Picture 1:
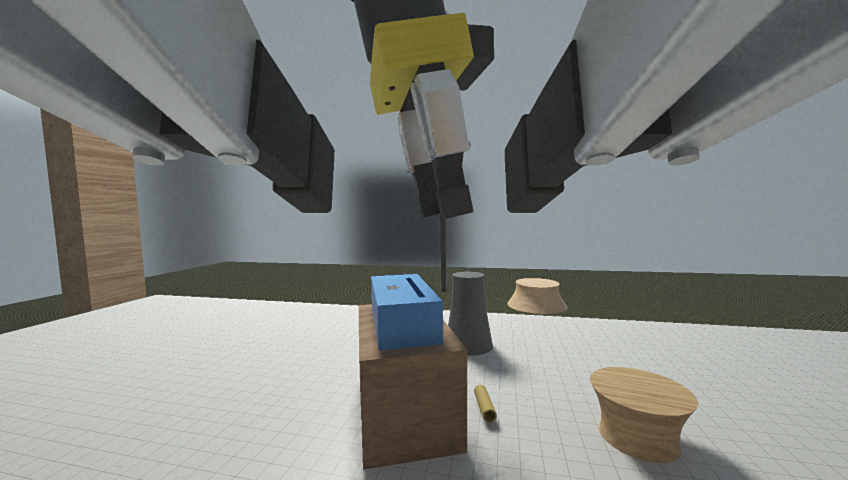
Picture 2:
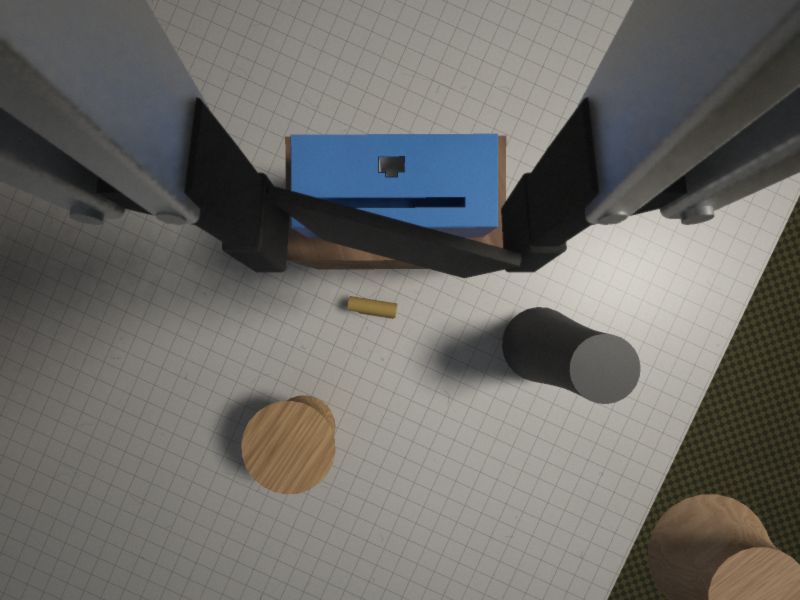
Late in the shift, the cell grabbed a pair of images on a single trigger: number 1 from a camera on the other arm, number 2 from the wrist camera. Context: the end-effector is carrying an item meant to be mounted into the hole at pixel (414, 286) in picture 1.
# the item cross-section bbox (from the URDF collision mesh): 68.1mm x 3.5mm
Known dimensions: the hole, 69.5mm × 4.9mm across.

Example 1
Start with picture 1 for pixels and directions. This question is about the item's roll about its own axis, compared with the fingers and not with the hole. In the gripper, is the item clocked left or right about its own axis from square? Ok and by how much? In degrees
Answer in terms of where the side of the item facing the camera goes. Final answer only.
left, 15 degrees

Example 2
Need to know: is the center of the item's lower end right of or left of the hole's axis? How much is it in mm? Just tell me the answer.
right, 24.3 mm

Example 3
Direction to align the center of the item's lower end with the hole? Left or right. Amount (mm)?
left, 24.3 mm

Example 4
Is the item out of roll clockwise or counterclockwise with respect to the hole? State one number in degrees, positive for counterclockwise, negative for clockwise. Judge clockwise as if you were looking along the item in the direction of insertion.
-15

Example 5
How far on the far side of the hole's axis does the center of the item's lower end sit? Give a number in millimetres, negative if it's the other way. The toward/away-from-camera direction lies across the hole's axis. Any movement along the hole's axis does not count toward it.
+6.8
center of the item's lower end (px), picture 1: [444, 282]
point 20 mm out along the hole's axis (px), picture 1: [413, 261]
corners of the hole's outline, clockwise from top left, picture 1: [405, 277], [410, 277], [425, 297], [419, 297]
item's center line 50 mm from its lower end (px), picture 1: [443, 221]
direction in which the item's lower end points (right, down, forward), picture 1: [0.02, 1.00, 0.07]
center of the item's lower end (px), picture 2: [395, 256]
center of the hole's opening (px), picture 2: [391, 202]
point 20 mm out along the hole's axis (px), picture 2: [389, 189]
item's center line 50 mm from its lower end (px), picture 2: [395, 239]
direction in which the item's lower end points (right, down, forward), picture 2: [-0.02, -0.02, 1.00]
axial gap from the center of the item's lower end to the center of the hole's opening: 1.0 mm
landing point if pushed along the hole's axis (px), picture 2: [395, 256]
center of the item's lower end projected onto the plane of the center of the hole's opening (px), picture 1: [444, 284]
